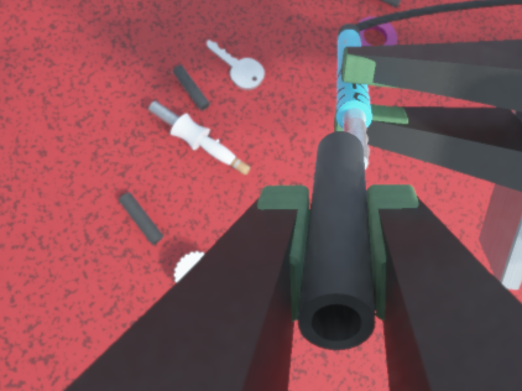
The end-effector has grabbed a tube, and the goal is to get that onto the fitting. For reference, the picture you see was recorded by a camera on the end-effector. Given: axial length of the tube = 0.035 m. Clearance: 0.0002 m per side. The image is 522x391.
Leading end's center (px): (340, 151)
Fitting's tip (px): (357, 163)
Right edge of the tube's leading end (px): (363, 150)
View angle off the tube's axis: 30°
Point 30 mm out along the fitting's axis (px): (365, 296)
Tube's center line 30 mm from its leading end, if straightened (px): (340, 281)
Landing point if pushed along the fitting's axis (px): (340, 150)

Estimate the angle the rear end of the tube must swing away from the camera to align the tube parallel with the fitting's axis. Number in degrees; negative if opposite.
-1

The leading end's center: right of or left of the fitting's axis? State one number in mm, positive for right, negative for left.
-2.9

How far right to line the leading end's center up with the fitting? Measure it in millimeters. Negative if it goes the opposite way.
2.9

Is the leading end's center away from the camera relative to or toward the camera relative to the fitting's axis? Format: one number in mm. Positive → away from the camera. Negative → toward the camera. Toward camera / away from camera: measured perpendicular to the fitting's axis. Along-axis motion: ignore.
-2.7

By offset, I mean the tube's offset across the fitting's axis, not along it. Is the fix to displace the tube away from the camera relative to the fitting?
Yes
